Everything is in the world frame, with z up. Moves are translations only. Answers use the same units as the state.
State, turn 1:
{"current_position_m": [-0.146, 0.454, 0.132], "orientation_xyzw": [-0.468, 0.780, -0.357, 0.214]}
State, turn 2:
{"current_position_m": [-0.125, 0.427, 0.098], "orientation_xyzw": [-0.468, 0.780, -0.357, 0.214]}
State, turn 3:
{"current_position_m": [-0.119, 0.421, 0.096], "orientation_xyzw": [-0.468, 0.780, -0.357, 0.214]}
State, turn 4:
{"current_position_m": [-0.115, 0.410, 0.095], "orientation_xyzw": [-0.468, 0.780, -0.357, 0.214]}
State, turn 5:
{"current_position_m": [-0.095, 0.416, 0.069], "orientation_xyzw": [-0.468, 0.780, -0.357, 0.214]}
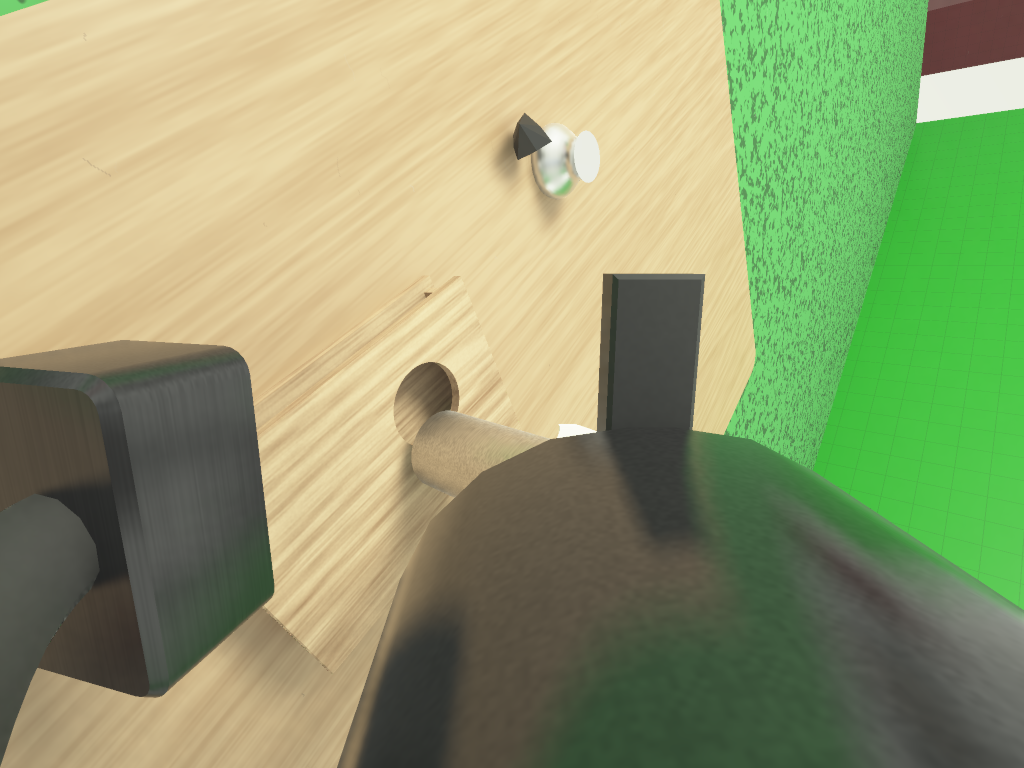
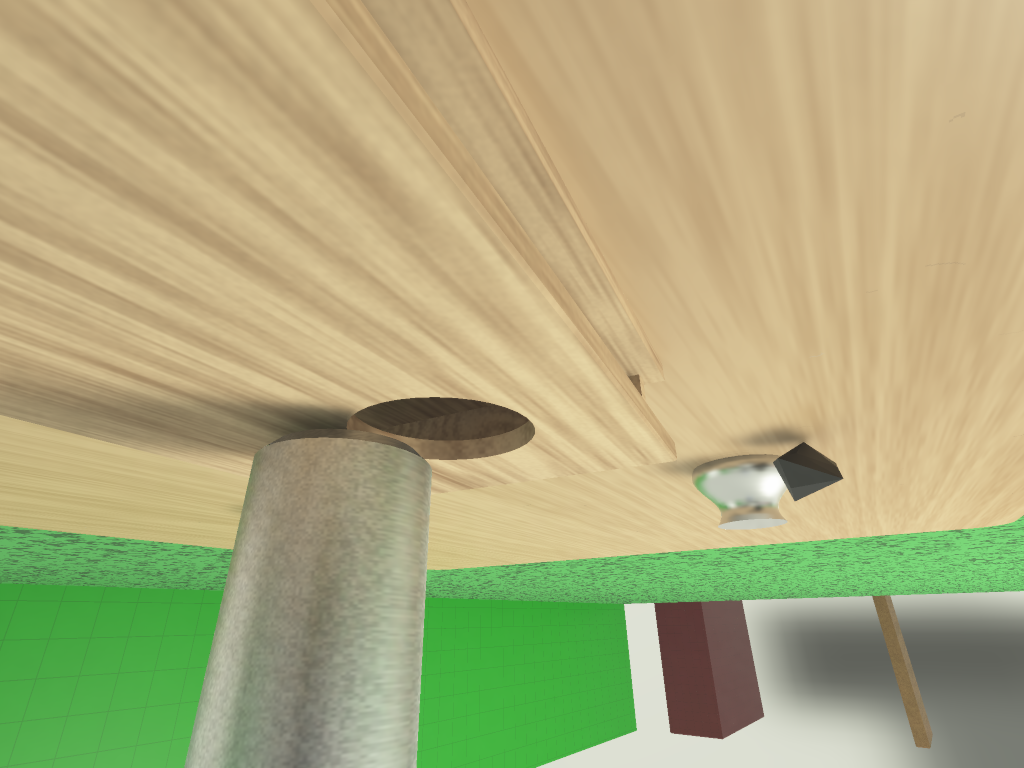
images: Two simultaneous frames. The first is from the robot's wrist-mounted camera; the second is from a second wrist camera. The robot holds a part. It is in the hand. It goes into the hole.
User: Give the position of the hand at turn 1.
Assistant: [-0.146, 0.454, 0.132]
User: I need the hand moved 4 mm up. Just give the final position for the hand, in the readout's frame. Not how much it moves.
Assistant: [-0.095, 0.416, 0.073]
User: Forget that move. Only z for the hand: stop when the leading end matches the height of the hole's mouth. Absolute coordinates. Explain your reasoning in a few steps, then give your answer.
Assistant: Now at [-0.095, 0.416, 0.069]
Move by [0.000, 0.000, -0.003]
x: -0.095 + 0.000 = -0.095
y: 0.416 + 0.000 = 0.416
z: 0.069 - 0.003 = 0.066
Answer: [-0.095, 0.416, 0.066]
